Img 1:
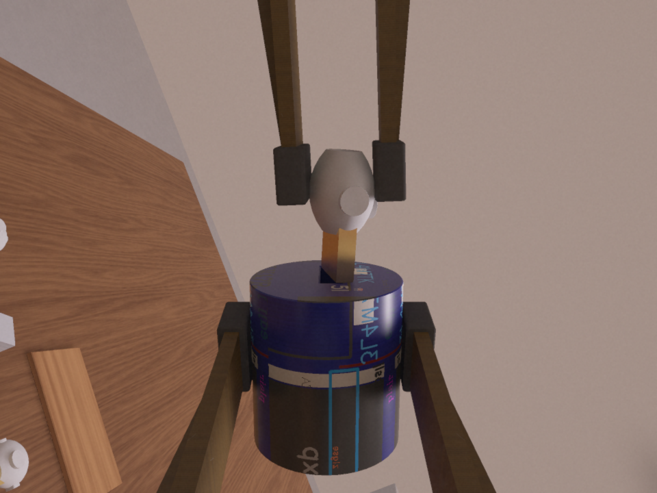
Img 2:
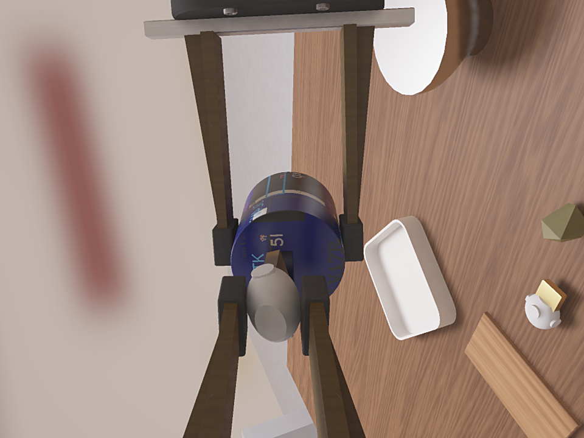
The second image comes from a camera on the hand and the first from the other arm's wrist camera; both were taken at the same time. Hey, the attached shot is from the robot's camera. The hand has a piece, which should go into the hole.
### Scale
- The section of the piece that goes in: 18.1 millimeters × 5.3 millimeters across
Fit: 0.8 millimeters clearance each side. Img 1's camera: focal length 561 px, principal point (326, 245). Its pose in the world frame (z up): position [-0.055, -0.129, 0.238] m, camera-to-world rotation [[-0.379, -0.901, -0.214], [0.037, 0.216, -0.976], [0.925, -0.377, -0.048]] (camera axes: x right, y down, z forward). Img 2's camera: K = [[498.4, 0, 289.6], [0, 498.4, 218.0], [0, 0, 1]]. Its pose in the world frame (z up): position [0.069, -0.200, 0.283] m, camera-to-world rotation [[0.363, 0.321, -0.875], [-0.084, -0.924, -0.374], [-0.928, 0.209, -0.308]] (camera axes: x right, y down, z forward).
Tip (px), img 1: (336, 274)
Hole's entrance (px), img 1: (331, 274)
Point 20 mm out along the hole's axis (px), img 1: (331, 209)
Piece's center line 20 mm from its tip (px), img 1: (340, 209)
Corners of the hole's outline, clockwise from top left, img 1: (320, 266), (341, 266), (343, 283), (319, 283)
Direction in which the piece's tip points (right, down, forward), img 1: [-0.05, 0.98, 0.21]
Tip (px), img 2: (280, 269)
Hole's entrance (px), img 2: (284, 273)
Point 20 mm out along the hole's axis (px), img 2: (283, 299)
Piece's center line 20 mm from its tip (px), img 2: (275, 295)
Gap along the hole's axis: 0 mm
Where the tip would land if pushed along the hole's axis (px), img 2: (280, 269)
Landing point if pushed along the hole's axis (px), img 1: (336, 275)

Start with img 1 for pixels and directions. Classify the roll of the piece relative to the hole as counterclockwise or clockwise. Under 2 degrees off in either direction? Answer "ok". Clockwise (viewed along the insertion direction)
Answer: Counterclockwise

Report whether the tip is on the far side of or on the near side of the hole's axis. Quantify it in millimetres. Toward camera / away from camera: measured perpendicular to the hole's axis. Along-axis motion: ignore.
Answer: 2 mm to the near side

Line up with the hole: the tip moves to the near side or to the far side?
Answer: Far side

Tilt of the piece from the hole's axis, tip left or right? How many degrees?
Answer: 3 degrees left

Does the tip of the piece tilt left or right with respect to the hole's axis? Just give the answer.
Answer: Left

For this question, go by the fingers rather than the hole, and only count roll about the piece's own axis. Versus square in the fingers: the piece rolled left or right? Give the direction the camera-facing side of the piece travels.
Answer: Right
